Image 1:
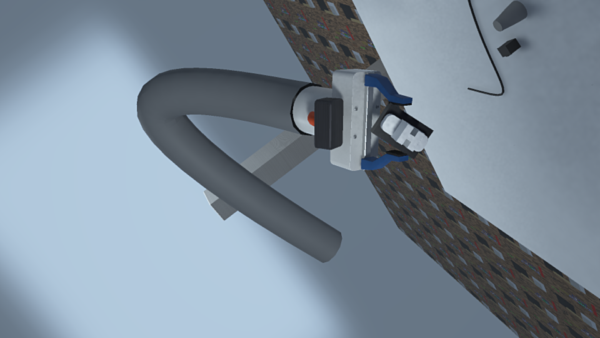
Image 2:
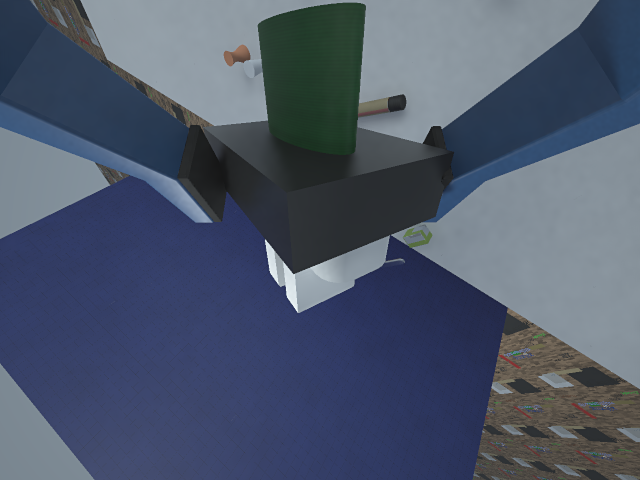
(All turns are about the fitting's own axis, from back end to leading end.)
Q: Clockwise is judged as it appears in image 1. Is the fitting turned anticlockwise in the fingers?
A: No
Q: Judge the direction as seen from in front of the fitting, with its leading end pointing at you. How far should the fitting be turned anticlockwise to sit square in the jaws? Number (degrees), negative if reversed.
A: +31
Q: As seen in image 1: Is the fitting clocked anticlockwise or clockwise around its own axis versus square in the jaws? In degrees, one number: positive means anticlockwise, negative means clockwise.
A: -31
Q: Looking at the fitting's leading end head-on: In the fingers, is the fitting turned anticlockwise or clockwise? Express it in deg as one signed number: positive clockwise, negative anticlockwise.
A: +31
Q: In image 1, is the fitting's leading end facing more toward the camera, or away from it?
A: Toward
